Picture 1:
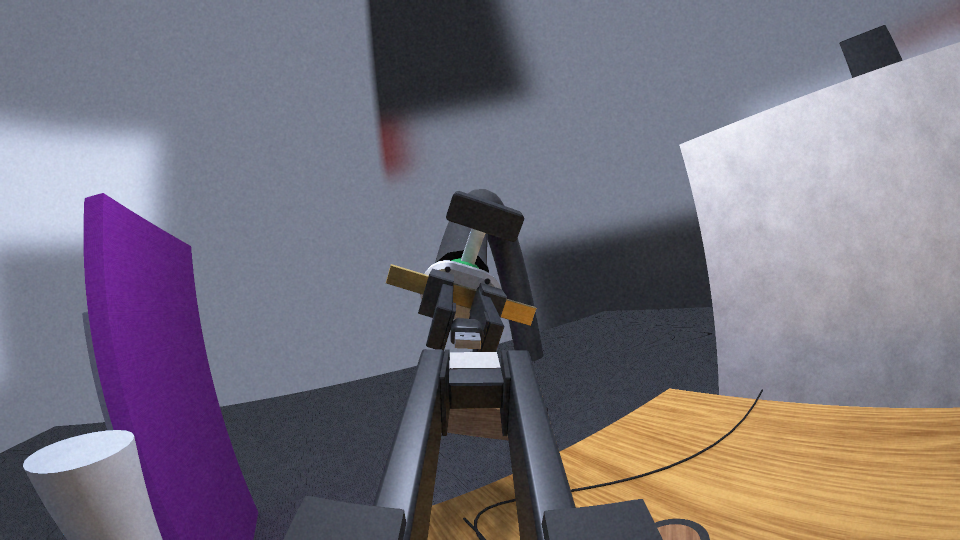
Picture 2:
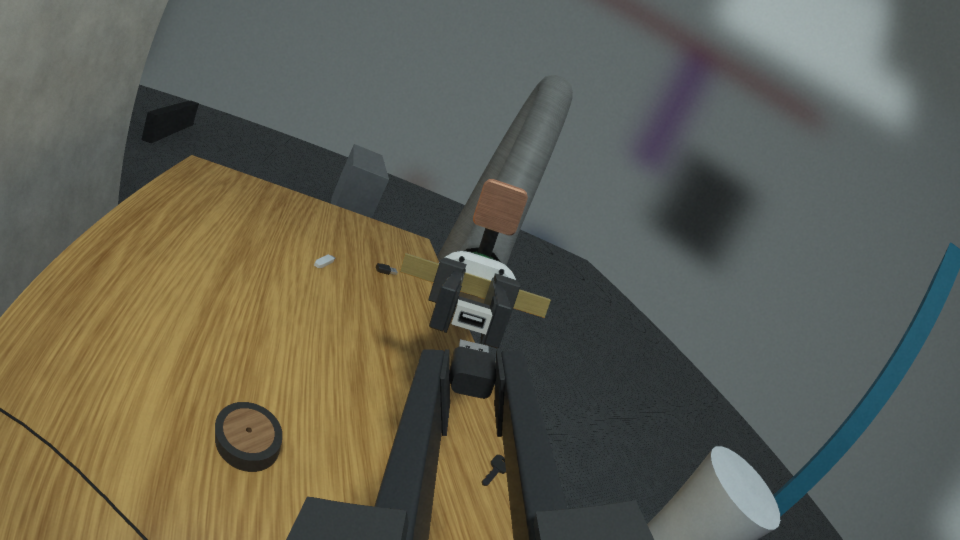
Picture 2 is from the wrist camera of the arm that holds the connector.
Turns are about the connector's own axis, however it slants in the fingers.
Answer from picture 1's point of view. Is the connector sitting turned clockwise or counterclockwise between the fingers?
Counterclockwise

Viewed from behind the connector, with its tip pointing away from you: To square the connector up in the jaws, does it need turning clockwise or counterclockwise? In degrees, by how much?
14° counterclockwise

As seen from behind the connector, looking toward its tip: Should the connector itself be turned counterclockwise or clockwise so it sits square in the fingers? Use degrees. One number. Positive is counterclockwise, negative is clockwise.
14

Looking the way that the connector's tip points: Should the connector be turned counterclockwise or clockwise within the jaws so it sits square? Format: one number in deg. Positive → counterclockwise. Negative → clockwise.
14
